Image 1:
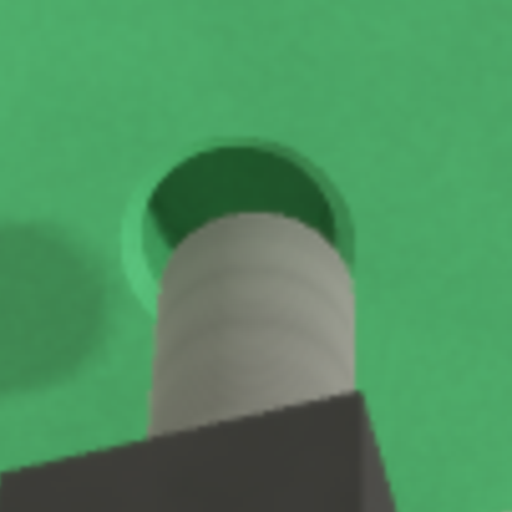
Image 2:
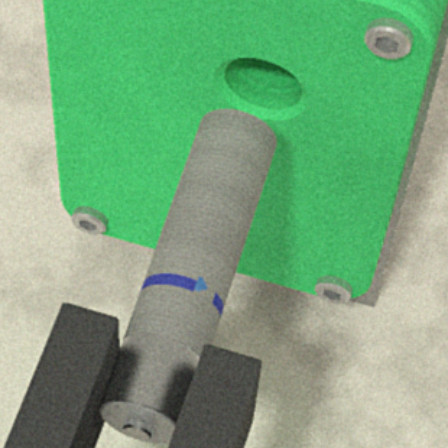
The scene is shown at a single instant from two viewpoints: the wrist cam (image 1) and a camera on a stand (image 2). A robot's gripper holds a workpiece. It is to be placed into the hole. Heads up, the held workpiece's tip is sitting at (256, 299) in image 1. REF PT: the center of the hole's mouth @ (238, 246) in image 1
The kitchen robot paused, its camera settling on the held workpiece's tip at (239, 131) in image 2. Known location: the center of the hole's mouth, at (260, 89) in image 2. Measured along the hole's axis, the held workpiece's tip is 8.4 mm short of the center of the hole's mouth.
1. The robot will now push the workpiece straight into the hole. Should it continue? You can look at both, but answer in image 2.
No. Move the workpiece 1 mm right and 1 mm away from the camera. Then guide it straight in.
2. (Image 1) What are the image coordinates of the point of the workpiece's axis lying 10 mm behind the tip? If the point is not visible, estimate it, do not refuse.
(253, 389)
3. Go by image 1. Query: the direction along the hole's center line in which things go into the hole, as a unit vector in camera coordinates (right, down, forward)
[-0.01, -0.59, 0.81]
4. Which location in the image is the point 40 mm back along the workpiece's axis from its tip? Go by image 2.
(149, 395)
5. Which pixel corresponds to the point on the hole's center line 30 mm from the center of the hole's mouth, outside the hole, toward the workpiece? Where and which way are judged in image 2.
(194, 274)
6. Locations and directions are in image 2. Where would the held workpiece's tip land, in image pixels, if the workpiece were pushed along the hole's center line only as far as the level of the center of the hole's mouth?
(257, 82)
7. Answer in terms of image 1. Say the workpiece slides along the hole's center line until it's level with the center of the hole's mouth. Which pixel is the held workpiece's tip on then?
(259, 230)
